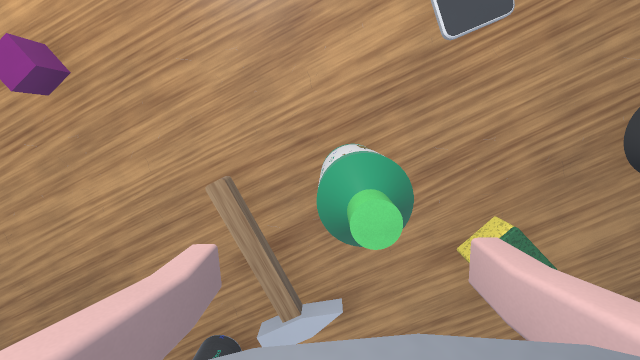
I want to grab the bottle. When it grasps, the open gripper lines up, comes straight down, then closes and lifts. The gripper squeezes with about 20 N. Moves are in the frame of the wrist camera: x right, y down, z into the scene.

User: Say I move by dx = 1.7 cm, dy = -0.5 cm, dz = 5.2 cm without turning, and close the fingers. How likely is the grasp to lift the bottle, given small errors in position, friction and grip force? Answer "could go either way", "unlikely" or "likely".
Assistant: could go either way

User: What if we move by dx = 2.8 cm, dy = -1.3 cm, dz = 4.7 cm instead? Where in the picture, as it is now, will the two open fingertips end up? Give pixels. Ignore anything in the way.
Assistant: [306, 215] and [477, 210]

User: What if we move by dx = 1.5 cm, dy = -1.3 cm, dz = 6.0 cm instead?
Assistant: [284, 210] and [440, 206]

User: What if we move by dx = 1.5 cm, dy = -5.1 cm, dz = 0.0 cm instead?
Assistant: [261, 121] and [512, 111]
